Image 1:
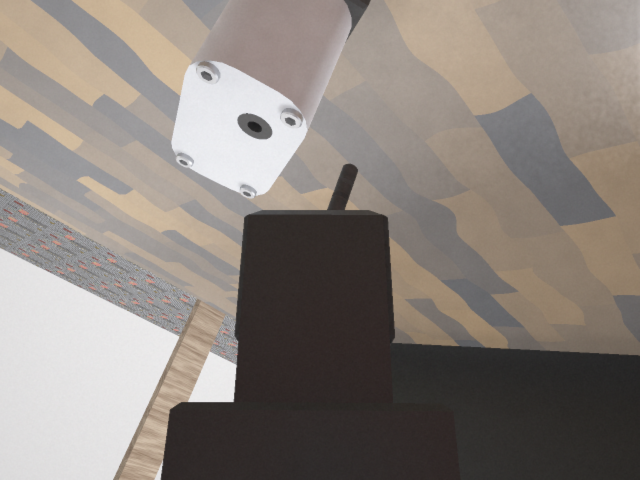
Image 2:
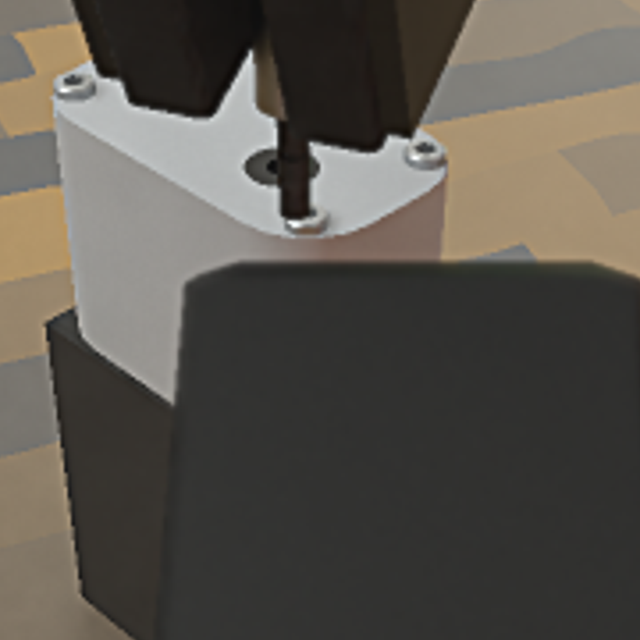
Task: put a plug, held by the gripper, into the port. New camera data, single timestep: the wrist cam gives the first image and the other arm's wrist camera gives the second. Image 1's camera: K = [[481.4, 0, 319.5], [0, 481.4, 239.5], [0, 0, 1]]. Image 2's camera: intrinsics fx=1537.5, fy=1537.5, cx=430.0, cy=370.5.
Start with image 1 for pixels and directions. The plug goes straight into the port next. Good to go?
Not yet. Move the plug 25 mm to the left and 23 mm away from the viewer. Then slide it straight in.
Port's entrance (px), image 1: (254, 126)
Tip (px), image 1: (351, 167)
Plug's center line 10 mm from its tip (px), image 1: (337, 205)
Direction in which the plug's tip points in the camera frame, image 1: [0.31, -0.86, 0.41]
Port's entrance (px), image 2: (282, 167)
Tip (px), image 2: (295, 215)
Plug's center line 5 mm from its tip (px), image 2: (294, 176)
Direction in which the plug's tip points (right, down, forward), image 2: [-0.04, 0.78, 0.63]
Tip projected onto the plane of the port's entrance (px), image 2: (295, 322)
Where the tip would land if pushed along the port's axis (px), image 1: (369, 117)
